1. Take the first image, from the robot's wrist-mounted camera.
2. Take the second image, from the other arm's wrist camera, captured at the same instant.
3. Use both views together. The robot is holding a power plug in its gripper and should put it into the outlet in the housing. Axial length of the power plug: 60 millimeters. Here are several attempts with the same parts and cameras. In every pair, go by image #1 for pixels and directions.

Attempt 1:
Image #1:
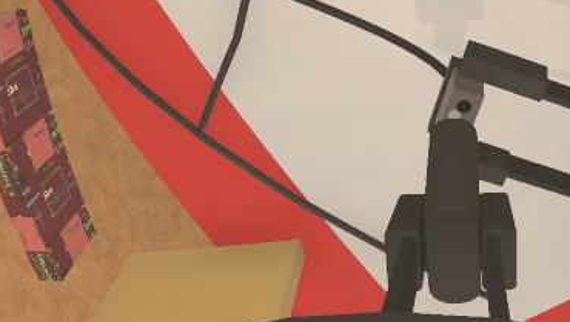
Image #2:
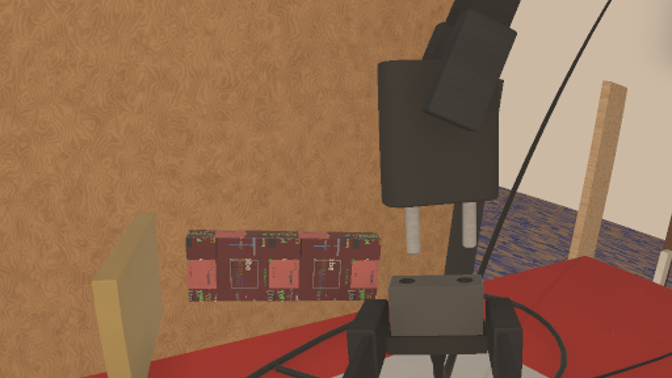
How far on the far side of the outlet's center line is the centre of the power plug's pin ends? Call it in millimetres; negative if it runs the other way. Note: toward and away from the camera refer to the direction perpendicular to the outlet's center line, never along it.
-2.4
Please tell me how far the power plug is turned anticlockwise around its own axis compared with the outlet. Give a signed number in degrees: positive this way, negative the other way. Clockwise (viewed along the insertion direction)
19
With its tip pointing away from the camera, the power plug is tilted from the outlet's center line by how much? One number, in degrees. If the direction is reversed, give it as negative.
0
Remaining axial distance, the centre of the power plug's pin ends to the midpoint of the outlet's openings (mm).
10.2 mm

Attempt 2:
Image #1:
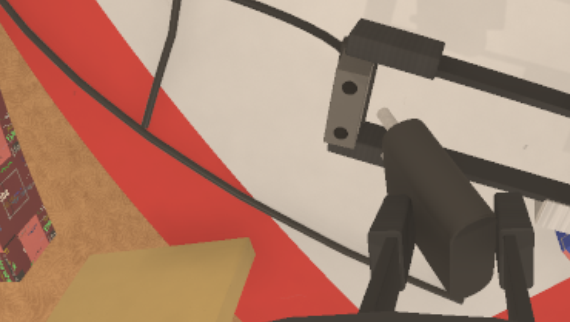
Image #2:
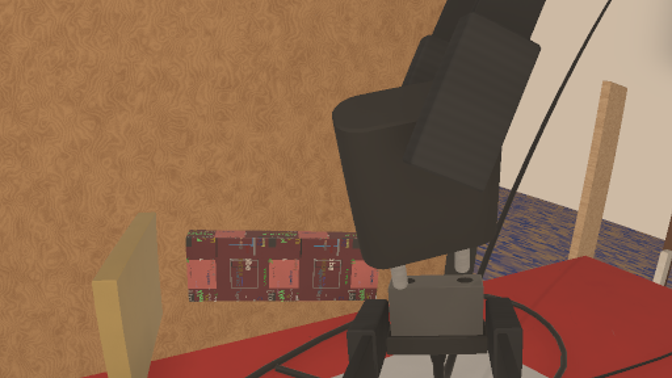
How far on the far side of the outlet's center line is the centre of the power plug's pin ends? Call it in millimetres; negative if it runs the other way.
0.2
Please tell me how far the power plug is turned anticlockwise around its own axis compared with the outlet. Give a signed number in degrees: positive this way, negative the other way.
17
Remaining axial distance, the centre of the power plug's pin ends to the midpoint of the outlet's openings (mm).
6.8 mm
